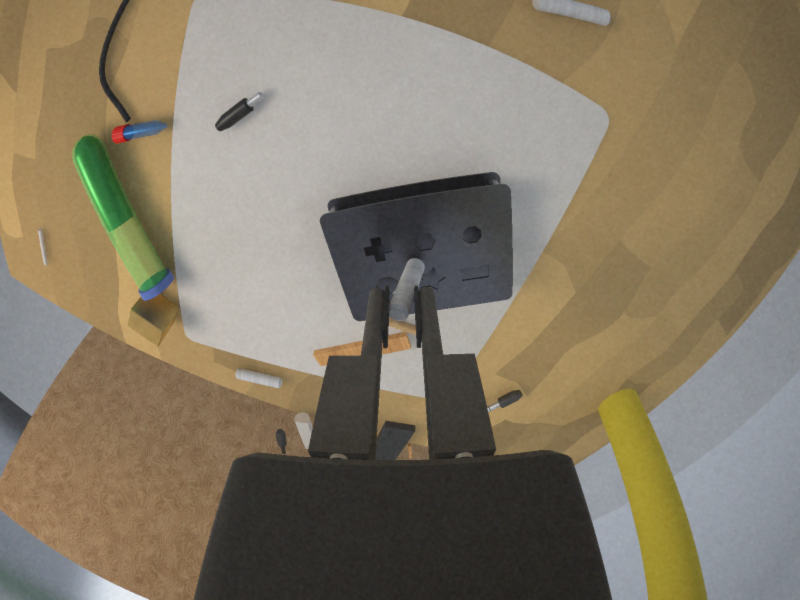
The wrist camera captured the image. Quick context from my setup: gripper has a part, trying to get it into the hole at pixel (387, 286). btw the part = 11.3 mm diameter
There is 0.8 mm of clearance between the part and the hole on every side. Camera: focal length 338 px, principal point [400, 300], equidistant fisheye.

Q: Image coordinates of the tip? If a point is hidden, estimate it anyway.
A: [416, 264]
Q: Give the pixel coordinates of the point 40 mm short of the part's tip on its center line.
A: [401, 304]
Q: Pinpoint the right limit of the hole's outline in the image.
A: [397, 286]
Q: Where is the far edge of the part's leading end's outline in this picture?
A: [415, 270]
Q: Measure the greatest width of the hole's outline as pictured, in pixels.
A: 19 px
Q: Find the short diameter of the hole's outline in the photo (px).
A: 16 px
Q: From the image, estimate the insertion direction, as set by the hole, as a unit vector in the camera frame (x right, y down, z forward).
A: [0.01, -0.61, 0.79]
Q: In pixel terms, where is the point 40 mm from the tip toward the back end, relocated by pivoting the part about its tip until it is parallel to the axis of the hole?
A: [418, 305]
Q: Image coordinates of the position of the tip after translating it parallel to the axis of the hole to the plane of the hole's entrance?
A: [415, 262]
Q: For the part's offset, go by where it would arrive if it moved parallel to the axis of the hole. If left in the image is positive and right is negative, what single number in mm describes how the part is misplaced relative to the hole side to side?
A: -18 mm
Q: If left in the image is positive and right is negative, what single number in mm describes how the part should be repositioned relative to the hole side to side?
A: +18 mm
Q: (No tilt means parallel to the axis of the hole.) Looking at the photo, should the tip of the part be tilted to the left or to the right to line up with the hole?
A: To the left.
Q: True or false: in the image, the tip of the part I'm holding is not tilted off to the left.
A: True
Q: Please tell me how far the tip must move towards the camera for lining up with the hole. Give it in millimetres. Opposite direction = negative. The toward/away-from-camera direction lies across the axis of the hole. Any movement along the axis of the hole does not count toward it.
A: -19
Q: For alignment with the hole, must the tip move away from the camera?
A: yes
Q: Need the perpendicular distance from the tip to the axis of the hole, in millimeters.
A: 26 mm
